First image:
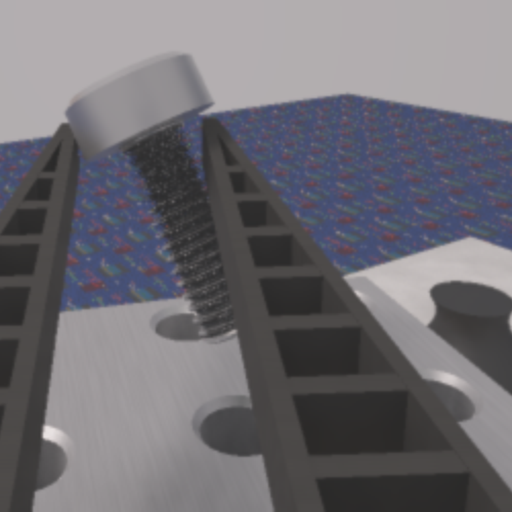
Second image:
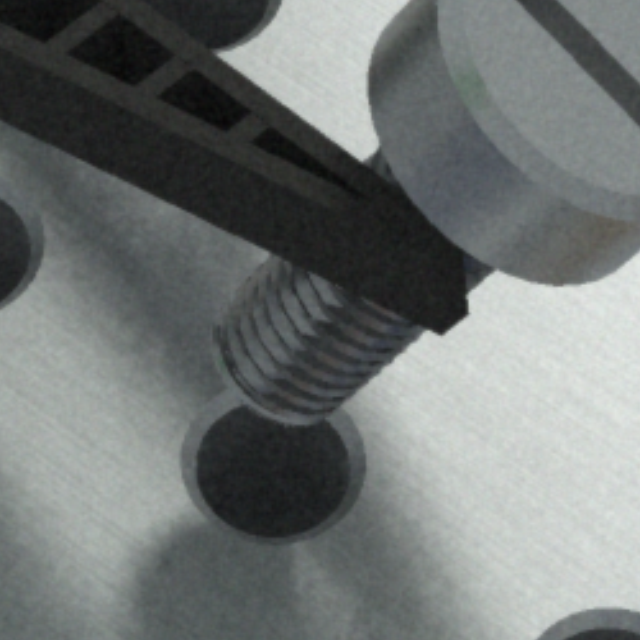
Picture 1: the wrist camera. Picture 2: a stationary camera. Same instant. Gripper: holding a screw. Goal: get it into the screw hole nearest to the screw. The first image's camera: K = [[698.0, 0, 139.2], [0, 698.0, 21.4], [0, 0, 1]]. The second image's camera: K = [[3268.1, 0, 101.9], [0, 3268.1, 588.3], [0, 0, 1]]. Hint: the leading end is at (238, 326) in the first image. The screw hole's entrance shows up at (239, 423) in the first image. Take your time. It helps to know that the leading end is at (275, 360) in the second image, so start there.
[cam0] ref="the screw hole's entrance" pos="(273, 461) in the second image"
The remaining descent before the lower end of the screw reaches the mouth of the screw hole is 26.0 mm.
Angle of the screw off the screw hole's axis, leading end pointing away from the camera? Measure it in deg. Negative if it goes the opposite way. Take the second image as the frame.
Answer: -5.7
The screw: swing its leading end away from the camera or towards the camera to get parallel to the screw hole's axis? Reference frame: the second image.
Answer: away
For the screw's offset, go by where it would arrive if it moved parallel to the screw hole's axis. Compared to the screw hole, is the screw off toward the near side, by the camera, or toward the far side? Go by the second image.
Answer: Toward the far side, 0.7 mm.
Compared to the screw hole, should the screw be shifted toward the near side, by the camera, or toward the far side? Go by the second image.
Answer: Toward the near side, 0.7 mm.
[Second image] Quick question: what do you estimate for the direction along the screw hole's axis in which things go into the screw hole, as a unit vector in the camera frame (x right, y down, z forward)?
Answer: [0.01, 0.42, 0.91]
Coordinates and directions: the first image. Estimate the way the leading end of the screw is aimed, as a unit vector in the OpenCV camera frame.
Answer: [0.41, 0.88, -0.22]
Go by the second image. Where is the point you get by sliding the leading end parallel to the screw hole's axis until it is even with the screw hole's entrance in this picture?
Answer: (267, 456)
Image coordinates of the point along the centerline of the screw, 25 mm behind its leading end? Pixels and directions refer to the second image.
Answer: (380, 261)
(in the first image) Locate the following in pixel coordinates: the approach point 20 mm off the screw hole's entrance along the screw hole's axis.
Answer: (238, 347)
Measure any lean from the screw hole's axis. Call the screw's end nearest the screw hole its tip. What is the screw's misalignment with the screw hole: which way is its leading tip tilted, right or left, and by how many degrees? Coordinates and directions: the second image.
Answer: Left, 27.5 degrees
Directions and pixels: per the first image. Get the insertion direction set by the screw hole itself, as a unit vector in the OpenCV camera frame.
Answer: [0.03, 1.00, 0.06]
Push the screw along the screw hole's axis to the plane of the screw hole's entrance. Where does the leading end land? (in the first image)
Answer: (240, 426)
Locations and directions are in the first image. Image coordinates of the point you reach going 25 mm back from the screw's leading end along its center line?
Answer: (195, 232)
